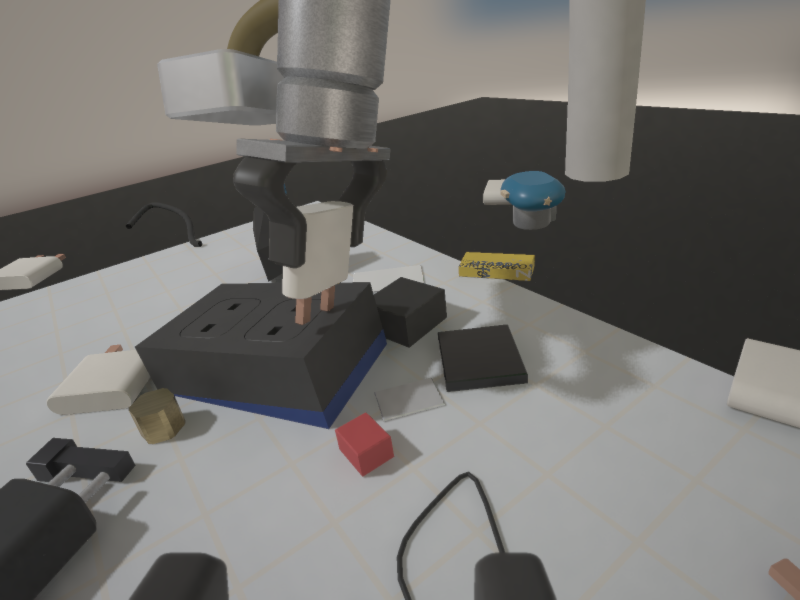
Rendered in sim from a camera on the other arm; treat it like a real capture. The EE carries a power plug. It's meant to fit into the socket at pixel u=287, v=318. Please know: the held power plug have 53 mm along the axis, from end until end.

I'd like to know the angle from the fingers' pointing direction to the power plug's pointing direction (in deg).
0°

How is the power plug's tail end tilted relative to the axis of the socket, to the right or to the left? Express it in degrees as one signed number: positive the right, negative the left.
20

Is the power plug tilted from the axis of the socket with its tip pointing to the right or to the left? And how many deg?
Left, 20°

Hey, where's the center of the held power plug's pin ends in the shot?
(315, 315)

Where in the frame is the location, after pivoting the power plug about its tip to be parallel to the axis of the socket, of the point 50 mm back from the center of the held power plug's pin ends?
(283, 219)

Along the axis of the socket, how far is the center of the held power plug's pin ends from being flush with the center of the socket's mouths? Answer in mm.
4.0 mm

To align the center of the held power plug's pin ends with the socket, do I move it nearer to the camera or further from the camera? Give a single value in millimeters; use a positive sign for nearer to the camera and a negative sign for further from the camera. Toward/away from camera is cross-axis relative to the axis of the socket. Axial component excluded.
-15.4

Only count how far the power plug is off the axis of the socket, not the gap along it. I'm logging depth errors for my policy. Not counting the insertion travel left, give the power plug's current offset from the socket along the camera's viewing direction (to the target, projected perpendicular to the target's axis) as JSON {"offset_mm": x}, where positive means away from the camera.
{"offset_mm": -15.4}

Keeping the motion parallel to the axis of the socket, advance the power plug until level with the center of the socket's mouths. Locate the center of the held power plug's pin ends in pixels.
(317, 322)

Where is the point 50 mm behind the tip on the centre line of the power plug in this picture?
(321, 213)
